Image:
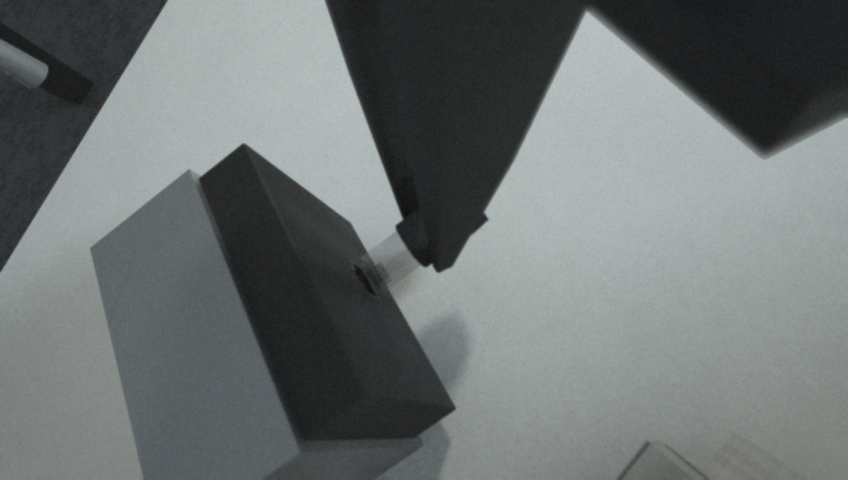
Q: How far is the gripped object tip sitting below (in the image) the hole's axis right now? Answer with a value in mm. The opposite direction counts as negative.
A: 0
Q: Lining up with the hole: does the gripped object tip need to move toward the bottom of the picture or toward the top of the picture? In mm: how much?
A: 0 mm
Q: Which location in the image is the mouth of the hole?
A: [364, 280]
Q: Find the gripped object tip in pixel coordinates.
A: [372, 275]
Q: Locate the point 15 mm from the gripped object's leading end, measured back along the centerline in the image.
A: [410, 247]
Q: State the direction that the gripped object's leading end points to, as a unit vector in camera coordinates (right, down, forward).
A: [-0.80, 0.59, 0.11]
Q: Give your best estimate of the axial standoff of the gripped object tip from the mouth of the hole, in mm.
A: 3 mm
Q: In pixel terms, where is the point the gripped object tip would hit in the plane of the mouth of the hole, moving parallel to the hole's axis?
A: [364, 280]
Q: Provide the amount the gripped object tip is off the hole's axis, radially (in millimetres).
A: 0 mm
